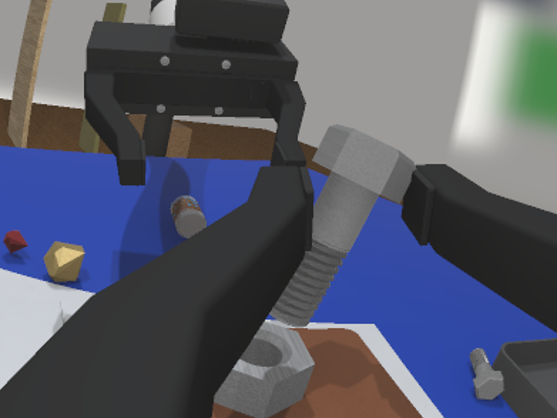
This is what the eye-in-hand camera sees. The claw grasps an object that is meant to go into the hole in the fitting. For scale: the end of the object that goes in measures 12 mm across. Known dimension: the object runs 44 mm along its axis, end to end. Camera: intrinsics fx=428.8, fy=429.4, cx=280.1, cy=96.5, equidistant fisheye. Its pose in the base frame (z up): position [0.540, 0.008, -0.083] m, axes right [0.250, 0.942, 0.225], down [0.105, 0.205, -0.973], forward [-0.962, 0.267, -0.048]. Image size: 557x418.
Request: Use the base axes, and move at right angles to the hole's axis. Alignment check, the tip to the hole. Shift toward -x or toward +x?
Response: -x
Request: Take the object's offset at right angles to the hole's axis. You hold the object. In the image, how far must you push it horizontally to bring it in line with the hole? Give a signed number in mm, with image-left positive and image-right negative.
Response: +3.5 mm
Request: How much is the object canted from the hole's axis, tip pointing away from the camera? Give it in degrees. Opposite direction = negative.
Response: -10
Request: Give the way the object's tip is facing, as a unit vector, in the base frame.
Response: [0.07, -0.27, -0.96]
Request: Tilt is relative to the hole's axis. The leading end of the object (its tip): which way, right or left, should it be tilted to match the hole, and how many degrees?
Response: Right, 13°
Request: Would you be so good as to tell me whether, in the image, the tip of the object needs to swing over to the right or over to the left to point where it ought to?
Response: It needs to swing 13° over to the right.
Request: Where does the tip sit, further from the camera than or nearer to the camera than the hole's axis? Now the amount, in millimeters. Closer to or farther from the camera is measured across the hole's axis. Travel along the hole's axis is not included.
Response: nearer, 5.1 mm
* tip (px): (284, 314)
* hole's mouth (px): (259, 346)
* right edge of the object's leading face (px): (307, 324)
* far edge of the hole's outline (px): (263, 333)
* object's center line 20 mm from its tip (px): (326, 239)
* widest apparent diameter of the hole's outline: 50 px
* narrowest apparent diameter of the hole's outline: 28 px
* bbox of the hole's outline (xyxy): [235, 332, 284, 361]
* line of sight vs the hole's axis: 54°
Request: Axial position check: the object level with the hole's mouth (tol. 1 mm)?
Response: no
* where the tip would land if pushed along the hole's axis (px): (270, 361)
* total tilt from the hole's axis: 16°
